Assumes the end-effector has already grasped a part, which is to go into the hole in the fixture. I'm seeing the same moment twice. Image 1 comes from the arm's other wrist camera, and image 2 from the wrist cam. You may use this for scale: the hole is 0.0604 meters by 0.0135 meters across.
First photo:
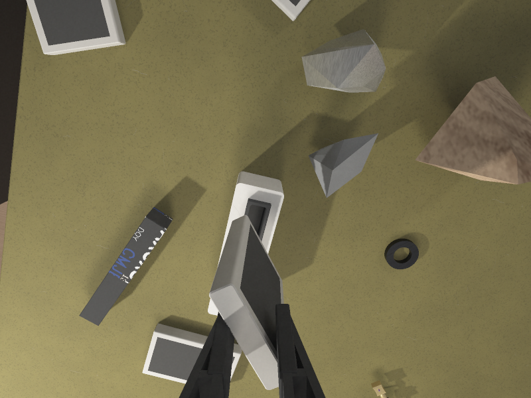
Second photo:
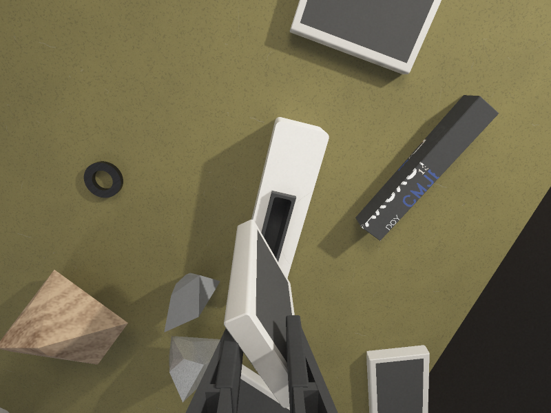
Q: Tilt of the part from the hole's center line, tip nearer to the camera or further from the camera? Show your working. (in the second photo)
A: If it were straight, the part would be seen about 28° from end-on
It's seen about 31° from end-on
Its tail end leans 31 - 28 = 3° further from the camera, so its tip points nearer to the camera
Final answer: Nearer
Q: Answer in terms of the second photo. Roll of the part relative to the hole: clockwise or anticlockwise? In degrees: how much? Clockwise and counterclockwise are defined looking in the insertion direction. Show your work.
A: Across its tip, its midline runs from (257, 259) to (272, 253)
Matched to the hole, that would run from (256, 254) to (272, 257)
So it's rolled about 40° anticlockwise
Final answer: Anticlockwise, 40 degrees
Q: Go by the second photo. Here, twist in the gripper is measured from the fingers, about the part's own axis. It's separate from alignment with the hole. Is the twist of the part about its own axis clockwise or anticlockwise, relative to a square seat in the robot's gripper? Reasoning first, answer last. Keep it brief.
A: Across its tip, its midline runs from (257, 259) to (272, 253)
Square in the fingers, that would run from (256, 256) to (273, 256)
So it's rolled about 25° anticlockwise
Final answer: Anticlockwise
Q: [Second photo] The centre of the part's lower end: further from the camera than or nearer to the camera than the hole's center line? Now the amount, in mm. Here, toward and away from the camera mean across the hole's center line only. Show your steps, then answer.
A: The second photo: tip at (264, 256), hole at (273, 234)
The first photo: tip at (257, 252), hole at (250, 240)
Let g be the gap along the axis, d the offset away from the second photo's camera, and s the offset to the right in the second photo
s ≈ -6.3 mm
In the second photo it looks 14.8 mm out along the axis: 0.41 g + 0.91 d + 0.03 s = 14.8
In the first photo it looks 8.5 mm out along the axis: 0.45 g - 0.89 d + 0.06 s = 8.5
Solving: g = 27.7 mm, d = 4.0 mm
Final answer: Further, 4.0 mm
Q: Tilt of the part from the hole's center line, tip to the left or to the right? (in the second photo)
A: Left
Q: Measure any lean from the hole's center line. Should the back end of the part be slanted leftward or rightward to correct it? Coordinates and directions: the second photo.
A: It should be slanted leftward.
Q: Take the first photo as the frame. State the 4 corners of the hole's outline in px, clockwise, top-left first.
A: (250, 204), (267, 207), (249, 273), (234, 269)
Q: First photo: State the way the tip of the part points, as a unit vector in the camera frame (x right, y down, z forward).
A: [0.03, -0.28, 0.96]
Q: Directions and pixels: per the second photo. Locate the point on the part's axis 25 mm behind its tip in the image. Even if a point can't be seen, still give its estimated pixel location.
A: (265, 277)
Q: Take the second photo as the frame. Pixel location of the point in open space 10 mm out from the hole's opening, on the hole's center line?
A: (273, 240)
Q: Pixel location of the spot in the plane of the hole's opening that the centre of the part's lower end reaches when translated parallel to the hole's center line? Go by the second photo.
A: (265, 239)
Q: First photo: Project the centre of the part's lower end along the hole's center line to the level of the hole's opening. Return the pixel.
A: (258, 235)
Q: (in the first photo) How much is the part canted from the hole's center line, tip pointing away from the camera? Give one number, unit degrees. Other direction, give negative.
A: 3
